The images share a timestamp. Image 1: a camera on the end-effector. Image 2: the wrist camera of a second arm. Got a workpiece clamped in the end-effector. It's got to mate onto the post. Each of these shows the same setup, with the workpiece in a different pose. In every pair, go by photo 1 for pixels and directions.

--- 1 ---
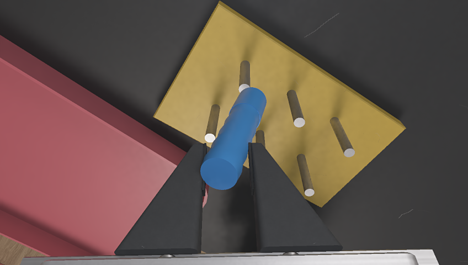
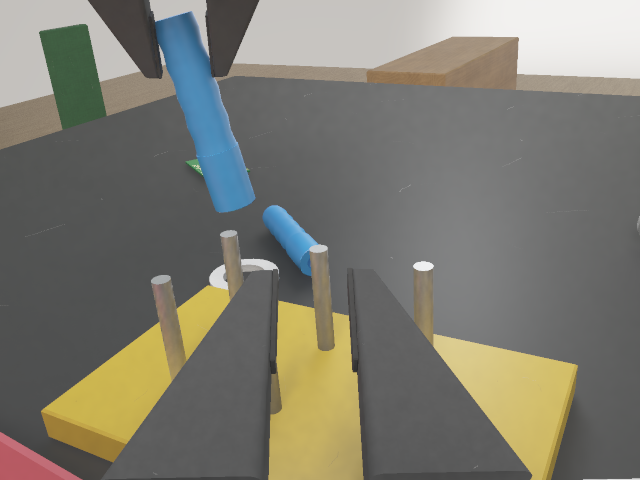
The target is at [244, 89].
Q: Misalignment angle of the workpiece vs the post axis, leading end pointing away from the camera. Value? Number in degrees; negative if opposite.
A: +3
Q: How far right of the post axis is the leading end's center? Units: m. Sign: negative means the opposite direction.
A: +0.0043
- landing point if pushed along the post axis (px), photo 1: [251, 91]
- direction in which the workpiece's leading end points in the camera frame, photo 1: [0.23, -0.45, 0.86]

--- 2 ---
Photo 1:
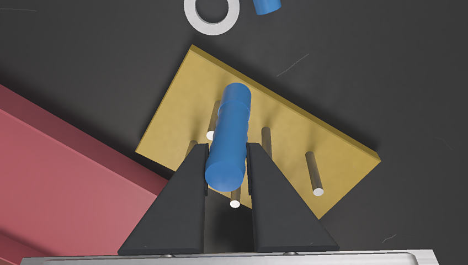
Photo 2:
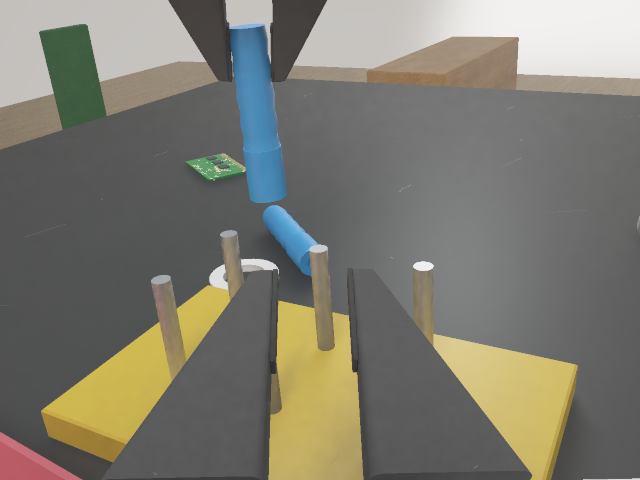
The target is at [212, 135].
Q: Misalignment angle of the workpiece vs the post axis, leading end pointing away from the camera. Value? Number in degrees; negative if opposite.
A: 0
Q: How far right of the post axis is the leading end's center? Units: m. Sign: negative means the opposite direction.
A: +0.0098
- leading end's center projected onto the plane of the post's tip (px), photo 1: [237, 93]
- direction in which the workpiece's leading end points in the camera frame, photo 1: [0.08, -0.51, 0.86]

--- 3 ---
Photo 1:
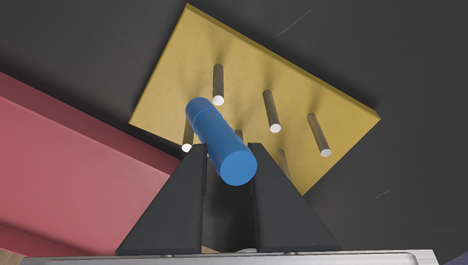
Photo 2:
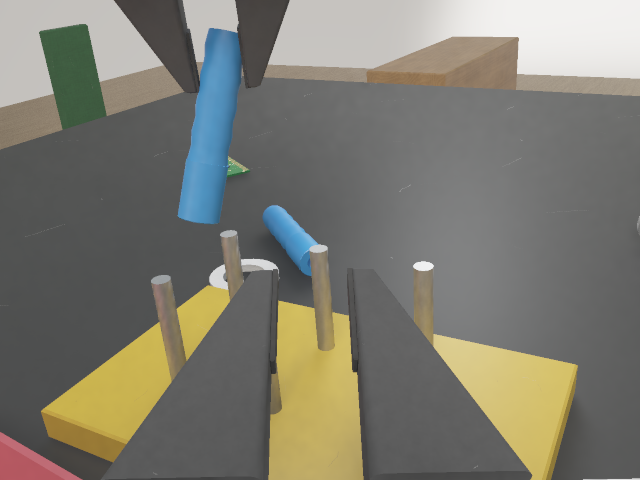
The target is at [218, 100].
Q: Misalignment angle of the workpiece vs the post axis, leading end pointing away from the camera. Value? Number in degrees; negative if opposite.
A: +16
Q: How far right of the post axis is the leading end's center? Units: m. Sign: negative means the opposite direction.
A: -0.0102
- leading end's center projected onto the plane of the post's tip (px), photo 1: [200, 103]
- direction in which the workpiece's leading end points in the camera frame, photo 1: [-0.29, -0.35, 0.89]

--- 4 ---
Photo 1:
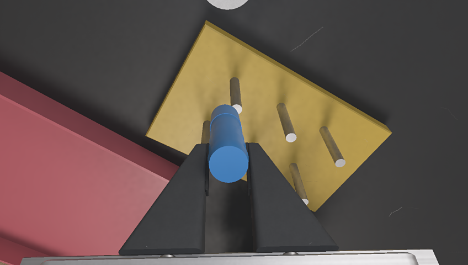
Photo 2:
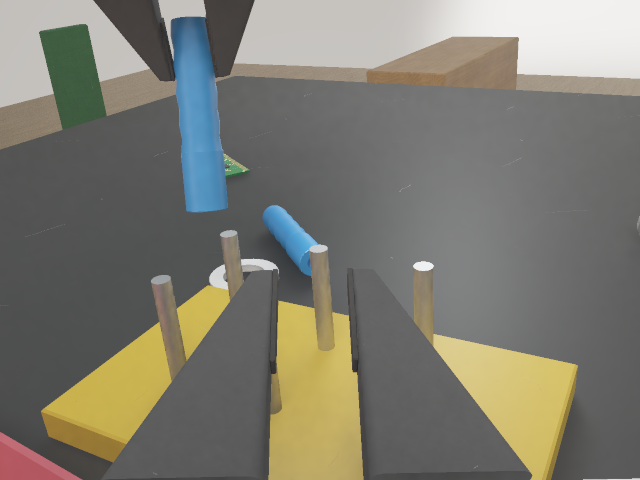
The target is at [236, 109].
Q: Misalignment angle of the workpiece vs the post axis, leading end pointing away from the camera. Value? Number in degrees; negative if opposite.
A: +15
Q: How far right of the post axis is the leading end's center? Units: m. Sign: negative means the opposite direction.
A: -0.0068
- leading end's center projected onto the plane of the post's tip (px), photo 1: [224, 109]
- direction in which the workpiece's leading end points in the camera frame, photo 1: [-0.04, -0.27, 0.96]

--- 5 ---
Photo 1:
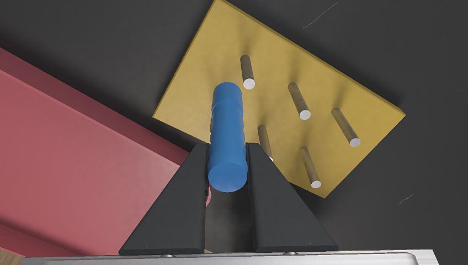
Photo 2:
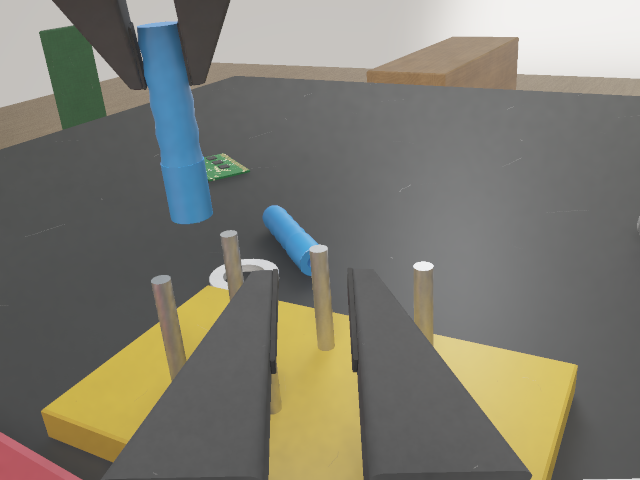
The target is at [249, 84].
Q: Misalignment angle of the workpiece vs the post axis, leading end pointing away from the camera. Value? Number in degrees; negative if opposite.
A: 0
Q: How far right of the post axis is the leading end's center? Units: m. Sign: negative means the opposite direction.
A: -0.0126
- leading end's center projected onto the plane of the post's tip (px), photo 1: [227, 88]
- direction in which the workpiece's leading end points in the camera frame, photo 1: [-0.01, -0.52, 0.86]

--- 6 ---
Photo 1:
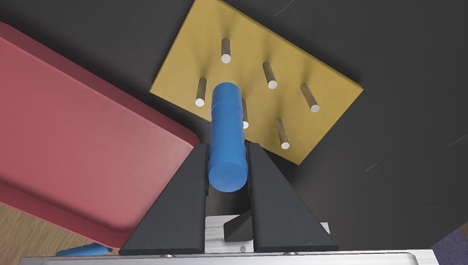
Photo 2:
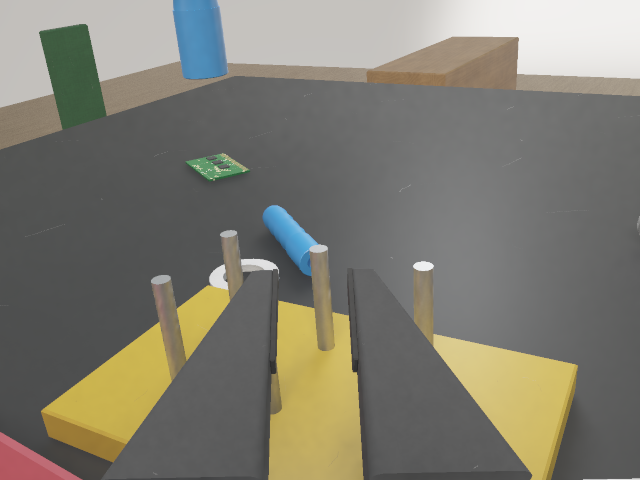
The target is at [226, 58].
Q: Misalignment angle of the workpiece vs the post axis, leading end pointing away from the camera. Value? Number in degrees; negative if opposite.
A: 0
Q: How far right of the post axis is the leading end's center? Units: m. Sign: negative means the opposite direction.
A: 0.0000
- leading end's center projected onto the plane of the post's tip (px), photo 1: [226, 58]
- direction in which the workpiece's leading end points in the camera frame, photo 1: [-0.02, -0.51, 0.86]
